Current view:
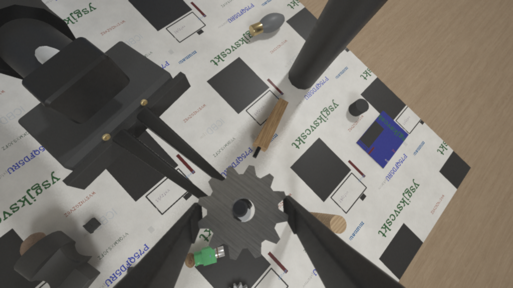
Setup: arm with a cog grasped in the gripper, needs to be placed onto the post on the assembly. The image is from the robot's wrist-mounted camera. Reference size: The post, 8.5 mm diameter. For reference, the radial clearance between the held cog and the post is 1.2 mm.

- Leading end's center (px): [243, 210]
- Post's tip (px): [239, 208]
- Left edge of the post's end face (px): [233, 208]
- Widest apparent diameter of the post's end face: 13 px
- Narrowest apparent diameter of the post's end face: 12 px
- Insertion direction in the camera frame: [-0.06, 0.32, 0.94]
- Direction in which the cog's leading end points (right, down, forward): [-0.03, 0.32, 0.95]

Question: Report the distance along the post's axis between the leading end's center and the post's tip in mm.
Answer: Unclear from nearly end-on: probably 1 to 14 mm. A look from the side would settle it.
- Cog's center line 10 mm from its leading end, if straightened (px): [243, 209]
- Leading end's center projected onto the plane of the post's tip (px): [243, 210]

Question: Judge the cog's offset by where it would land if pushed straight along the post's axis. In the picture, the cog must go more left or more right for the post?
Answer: More left

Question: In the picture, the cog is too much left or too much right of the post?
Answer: Too much right

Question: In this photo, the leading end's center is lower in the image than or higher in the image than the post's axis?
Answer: Lower

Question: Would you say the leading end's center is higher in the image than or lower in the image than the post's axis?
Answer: Lower

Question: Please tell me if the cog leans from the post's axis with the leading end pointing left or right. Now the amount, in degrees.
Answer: Right, 2 deg
